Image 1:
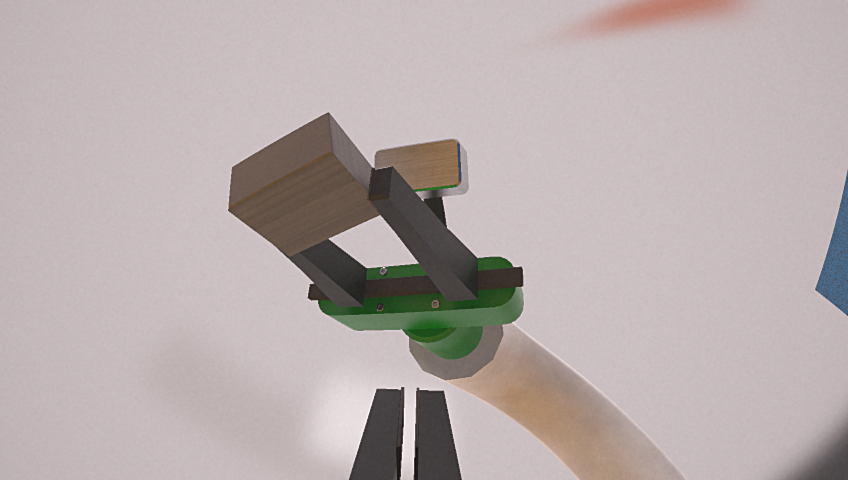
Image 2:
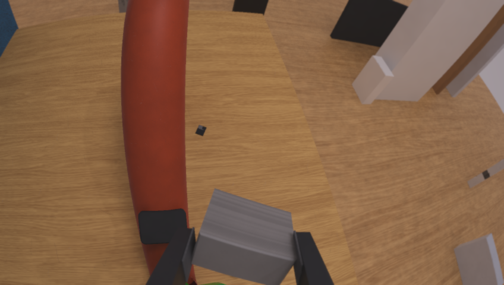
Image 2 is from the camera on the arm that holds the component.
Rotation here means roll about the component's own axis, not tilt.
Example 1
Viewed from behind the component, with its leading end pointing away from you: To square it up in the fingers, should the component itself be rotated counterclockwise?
Yes
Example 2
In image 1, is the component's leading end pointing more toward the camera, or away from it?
Toward
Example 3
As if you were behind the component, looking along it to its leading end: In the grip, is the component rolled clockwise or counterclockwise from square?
Clockwise
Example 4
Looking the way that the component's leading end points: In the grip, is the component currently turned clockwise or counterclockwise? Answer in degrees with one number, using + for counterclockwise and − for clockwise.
-17.3
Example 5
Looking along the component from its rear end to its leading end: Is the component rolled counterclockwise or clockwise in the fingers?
Clockwise
